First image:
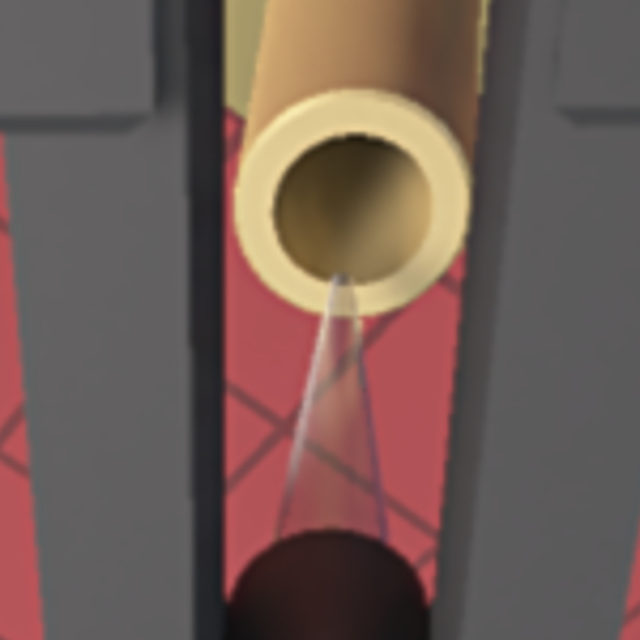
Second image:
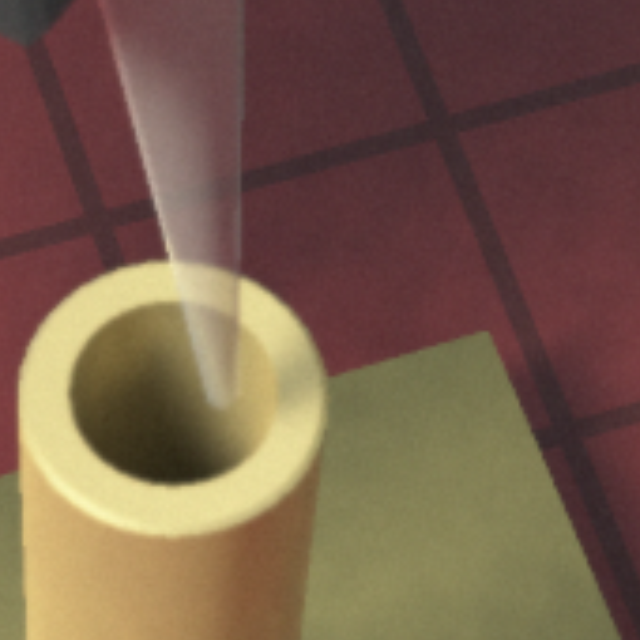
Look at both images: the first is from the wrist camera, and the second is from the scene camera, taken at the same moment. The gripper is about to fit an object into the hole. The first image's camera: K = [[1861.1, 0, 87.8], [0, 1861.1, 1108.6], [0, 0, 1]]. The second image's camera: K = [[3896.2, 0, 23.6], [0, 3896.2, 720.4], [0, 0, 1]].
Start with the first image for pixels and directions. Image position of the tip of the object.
(342, 284)
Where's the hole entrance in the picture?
(351, 212)
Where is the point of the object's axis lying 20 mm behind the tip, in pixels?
(336, 418)
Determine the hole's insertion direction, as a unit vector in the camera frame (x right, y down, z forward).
[0.14, -0.82, 0.55]
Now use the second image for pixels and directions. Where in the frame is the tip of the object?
(223, 395)
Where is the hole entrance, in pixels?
(173, 392)
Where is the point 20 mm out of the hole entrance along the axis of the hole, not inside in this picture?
(181, 204)
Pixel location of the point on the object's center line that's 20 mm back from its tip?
(193, 166)
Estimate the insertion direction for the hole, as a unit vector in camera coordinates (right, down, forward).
[0.02, 0.39, 0.92]
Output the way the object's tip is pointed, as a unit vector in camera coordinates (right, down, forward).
[0.12, 0.49, 0.86]
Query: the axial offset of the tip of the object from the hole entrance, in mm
3.7 mm
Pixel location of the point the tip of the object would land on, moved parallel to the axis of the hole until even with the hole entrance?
(221, 426)
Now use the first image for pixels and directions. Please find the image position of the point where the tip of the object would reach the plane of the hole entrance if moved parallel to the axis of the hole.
(345, 255)
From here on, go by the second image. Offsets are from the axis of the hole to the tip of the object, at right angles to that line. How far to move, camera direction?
2.0 mm away from the camera.
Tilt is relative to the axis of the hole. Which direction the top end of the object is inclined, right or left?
It is inclined to the left.
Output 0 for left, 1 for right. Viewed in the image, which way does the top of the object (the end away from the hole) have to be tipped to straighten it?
1
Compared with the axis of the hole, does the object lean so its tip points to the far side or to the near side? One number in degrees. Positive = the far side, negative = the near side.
-6
